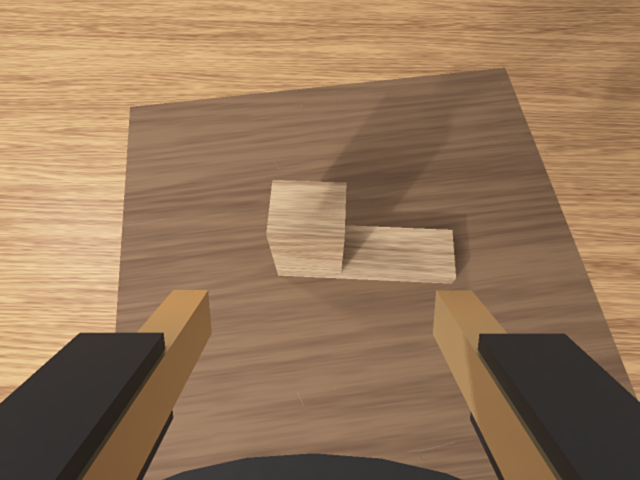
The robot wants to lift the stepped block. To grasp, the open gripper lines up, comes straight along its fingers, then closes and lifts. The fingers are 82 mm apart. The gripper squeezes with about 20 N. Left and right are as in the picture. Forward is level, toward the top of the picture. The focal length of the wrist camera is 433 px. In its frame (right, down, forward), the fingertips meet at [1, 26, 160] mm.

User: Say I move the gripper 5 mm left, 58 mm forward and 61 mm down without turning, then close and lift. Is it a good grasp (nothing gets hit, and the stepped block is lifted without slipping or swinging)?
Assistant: Yes.

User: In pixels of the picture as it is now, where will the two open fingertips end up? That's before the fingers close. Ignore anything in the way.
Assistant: [238, 235] and [387, 235]

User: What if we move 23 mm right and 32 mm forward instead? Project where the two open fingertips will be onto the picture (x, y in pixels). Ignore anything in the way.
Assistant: [275, 231] and [481, 231]

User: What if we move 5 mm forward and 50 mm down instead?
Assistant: [237, 325] and [408, 326]

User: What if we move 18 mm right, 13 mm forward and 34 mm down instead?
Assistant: [271, 301] and [452, 301]

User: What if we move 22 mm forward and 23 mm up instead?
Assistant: [201, 229] and [442, 229]
